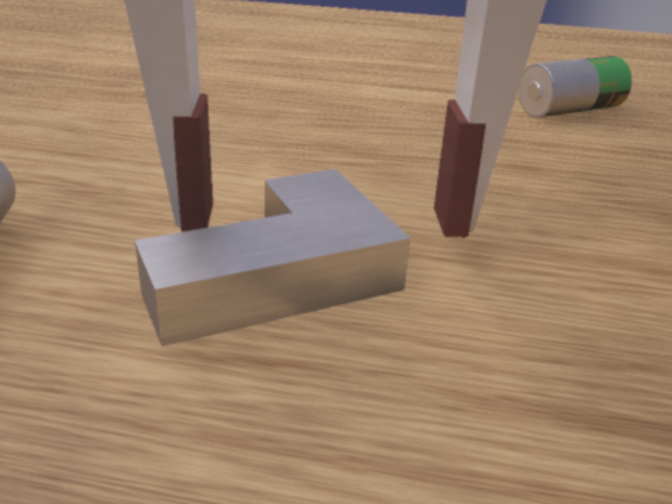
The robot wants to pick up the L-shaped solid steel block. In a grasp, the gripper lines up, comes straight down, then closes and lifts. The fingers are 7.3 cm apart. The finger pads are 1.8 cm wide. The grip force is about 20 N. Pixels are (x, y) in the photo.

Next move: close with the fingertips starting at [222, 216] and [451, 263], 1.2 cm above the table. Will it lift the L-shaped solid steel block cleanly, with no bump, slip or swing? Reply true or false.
true
